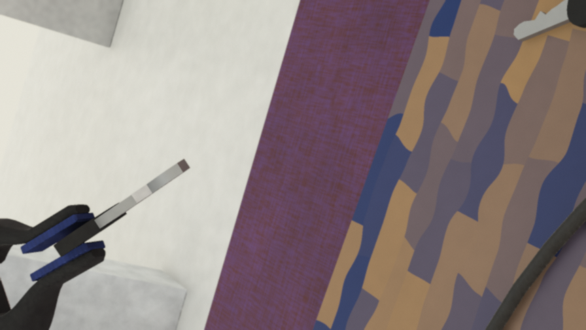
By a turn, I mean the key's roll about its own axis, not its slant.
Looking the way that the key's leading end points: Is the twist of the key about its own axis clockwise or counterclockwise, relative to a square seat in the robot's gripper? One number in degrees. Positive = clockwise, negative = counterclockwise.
18
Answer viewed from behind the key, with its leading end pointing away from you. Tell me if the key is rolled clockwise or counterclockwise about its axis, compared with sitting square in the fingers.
Clockwise
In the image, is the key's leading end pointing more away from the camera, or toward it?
Toward
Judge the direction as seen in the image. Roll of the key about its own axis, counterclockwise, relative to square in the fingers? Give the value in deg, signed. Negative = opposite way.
18
